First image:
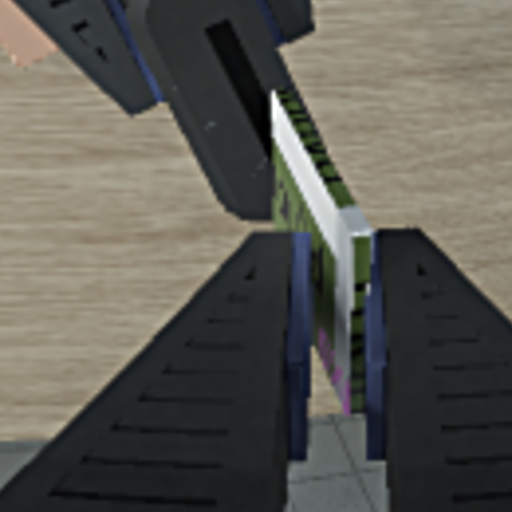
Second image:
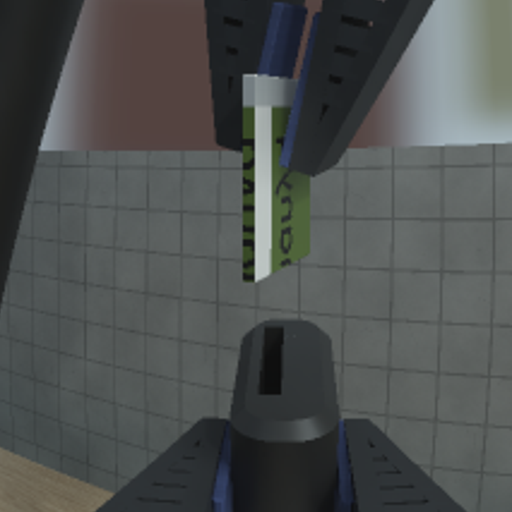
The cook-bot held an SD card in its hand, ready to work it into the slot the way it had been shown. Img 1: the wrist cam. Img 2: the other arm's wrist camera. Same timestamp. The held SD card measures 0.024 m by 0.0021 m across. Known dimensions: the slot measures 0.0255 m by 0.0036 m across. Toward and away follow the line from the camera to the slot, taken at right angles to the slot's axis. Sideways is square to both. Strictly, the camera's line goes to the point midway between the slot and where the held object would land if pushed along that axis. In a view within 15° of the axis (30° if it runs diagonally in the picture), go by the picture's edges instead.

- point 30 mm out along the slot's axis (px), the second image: (271, 189)
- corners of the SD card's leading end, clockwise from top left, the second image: (242, 282), (299, 253), (309, 254), (254, 283)
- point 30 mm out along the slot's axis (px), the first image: (303, 195)
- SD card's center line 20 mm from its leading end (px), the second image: (279, 149)
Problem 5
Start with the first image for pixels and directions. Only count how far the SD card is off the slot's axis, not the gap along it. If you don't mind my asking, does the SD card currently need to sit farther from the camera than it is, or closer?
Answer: closer
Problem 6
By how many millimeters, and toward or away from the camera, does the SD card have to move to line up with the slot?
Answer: 4 mm toward the camera.
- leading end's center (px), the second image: (279, 267)
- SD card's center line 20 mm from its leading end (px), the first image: (326, 264)
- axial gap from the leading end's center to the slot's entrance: 15 mm
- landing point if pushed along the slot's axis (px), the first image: (259, 129)
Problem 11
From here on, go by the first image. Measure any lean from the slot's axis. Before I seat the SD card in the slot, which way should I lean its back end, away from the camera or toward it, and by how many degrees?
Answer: Toward the camera, by 7 degrees.
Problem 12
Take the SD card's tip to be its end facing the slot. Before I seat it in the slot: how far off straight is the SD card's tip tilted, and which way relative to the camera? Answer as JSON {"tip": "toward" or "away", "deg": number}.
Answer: {"tip": "toward", "deg": 7}
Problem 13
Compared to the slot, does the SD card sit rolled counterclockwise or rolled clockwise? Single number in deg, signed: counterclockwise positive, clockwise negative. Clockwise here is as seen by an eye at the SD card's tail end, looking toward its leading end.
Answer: -22
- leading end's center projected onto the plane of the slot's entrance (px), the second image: (278, 348)
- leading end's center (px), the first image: (281, 174)
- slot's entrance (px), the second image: (272, 357)
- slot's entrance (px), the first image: (255, 103)
